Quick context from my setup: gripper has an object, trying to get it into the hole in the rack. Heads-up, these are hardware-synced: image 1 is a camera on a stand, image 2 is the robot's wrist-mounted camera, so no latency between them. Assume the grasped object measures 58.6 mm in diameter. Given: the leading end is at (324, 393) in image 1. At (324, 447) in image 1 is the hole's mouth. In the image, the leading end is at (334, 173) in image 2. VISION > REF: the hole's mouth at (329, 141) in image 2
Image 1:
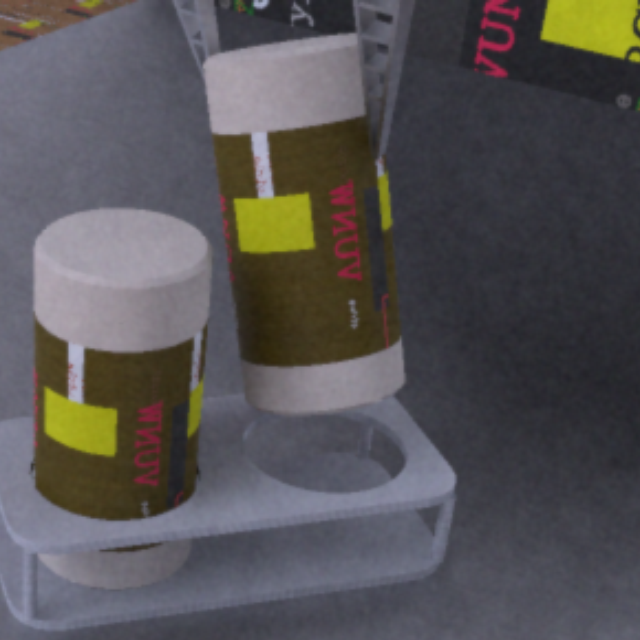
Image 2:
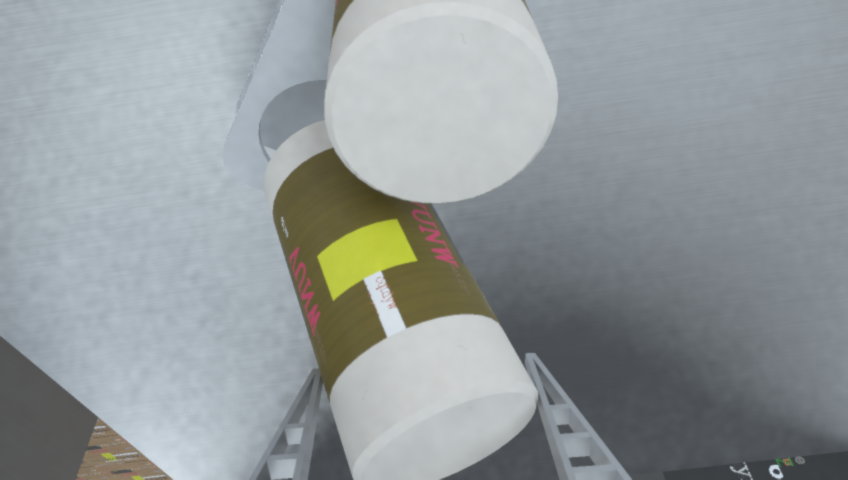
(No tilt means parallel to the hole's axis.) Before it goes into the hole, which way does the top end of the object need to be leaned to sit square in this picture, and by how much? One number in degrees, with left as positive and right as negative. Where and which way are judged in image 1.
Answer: -13°

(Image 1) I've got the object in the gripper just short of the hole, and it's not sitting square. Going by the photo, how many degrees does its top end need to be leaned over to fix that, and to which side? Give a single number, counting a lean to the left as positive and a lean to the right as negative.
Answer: -13°

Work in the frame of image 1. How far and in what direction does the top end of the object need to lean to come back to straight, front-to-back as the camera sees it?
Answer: 14° toward the camera

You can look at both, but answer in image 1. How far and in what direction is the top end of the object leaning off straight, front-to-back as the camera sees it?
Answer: 14° away from the camera

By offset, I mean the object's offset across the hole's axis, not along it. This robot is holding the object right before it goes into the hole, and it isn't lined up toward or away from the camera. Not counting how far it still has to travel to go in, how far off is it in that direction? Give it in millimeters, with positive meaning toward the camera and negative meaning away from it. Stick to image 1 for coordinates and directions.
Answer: -1.7 mm
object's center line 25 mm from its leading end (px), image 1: (317, 326)
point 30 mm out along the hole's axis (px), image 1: (334, 377)
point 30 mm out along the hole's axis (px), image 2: (325, 185)
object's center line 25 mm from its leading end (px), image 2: (351, 213)
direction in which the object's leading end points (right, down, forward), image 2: [-0.37, -0.71, 0.60]
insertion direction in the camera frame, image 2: [-0.06, -0.72, 0.69]
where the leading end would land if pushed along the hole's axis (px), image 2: (336, 141)
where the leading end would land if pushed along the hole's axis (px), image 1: (318, 443)

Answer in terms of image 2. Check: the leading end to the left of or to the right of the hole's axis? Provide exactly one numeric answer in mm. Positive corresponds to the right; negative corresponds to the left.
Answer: 3.1

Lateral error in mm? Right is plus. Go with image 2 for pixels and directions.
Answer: 3.1 mm
